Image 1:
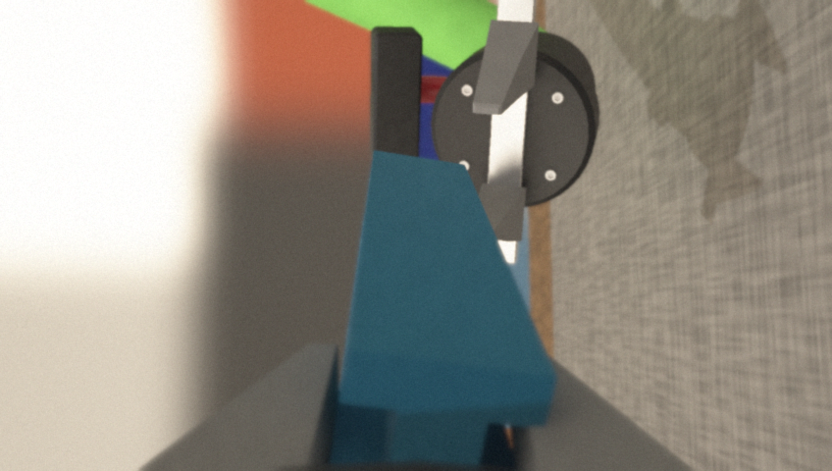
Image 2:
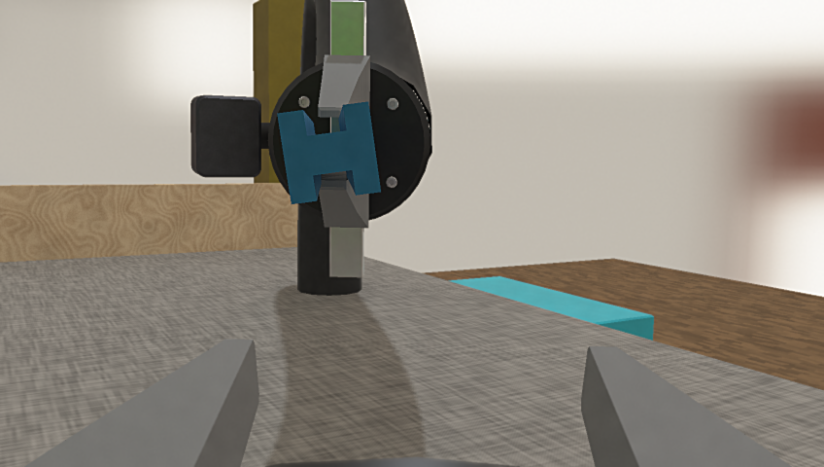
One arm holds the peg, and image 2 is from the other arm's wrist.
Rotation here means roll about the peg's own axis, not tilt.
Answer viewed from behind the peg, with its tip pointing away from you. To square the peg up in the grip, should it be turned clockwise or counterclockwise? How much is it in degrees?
8° counterclockwise

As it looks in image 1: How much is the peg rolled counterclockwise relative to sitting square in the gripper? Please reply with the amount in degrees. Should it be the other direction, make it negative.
-8

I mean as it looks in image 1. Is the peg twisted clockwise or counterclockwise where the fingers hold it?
clockwise

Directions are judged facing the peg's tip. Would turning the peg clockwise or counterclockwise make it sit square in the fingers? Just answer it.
clockwise

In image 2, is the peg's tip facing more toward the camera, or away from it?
toward
